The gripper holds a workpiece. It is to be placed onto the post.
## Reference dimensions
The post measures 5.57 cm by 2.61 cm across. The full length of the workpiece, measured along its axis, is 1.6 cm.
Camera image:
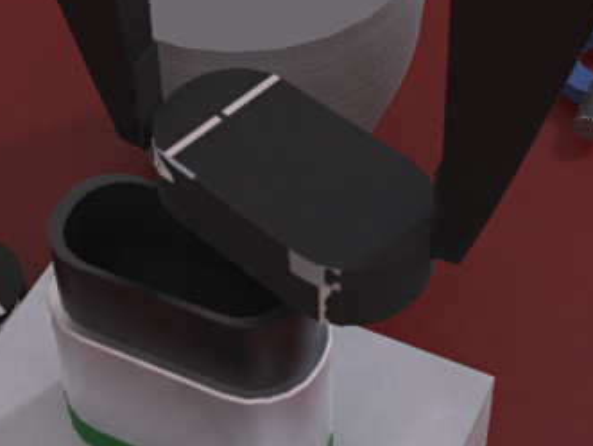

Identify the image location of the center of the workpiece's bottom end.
(291, 219)

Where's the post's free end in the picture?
(179, 246)

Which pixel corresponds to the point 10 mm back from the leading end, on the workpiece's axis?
(290, 184)

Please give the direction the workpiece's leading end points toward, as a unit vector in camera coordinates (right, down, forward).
[0.07, 0.74, 0.67]

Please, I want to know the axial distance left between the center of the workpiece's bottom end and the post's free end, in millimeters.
0.3

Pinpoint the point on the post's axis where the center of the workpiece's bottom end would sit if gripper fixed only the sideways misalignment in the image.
(179, 245)

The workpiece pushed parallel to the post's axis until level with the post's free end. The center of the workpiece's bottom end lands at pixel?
(291, 220)

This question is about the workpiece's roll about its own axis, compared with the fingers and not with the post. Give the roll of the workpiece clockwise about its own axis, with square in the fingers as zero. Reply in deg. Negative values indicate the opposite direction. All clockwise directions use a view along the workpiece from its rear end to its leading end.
17

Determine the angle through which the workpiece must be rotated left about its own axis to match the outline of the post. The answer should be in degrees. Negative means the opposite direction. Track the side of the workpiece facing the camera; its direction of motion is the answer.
-19

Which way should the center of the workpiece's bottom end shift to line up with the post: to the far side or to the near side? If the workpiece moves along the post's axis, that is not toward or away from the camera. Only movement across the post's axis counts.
near side

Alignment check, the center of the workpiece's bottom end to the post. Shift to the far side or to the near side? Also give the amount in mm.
5.0 mm to the near side
